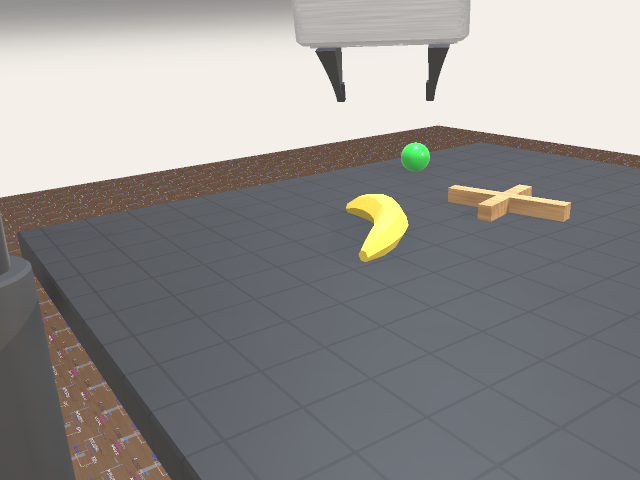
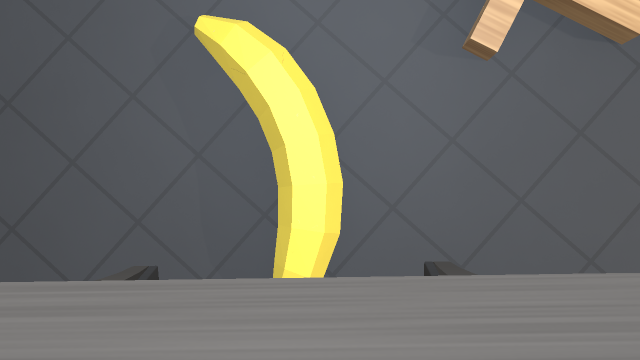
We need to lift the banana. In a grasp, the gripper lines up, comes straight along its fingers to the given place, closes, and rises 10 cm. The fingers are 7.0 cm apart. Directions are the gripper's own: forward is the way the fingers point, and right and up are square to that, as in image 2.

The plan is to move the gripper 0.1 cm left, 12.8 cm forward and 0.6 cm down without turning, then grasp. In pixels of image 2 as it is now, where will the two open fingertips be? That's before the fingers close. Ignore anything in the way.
(237, 187) and (374, 185)

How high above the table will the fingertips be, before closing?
1.1 cm

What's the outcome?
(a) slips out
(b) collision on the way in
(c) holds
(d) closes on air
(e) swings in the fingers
c

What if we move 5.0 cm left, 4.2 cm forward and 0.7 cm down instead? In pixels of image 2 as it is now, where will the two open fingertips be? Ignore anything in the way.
(57, 249) and (256, 246)

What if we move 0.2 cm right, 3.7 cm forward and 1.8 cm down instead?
(204, 280) and (407, 277)
